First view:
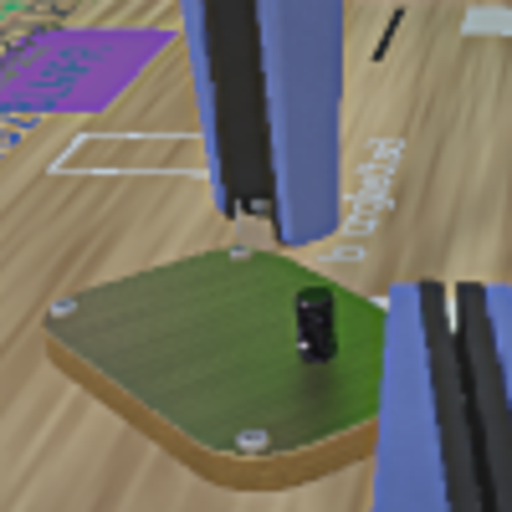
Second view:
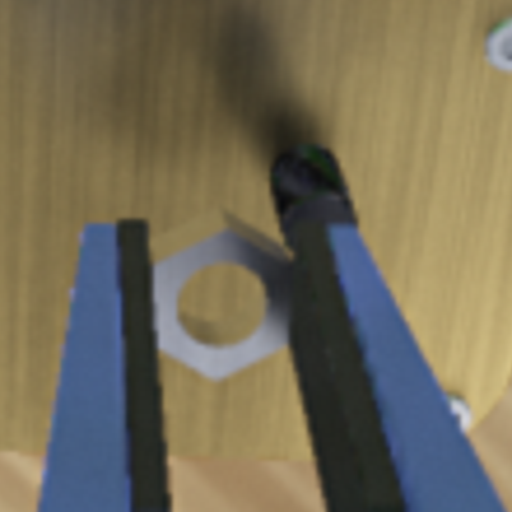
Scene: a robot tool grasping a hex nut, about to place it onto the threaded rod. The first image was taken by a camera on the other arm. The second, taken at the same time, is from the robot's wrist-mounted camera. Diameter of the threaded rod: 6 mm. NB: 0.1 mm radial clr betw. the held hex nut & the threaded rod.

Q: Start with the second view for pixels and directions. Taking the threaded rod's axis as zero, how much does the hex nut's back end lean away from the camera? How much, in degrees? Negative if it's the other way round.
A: -5
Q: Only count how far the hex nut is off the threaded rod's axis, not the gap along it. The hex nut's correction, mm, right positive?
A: 8.4 mm
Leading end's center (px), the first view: [270, 239]
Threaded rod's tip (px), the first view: [314, 294]
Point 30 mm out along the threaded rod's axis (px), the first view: [300, 91]
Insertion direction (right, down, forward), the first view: [0.01, 0.86, 0.50]
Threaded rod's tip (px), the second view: [320, 230]
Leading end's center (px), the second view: [212, 279]
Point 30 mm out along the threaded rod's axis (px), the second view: [383, 445]
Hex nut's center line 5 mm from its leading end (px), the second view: [221, 305]
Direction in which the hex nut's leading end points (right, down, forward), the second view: [-0.13, -0.40, 0.91]
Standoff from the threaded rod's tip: 6.3 mm
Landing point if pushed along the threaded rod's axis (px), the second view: [206, 241]
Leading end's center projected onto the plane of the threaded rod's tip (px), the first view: [273, 278]
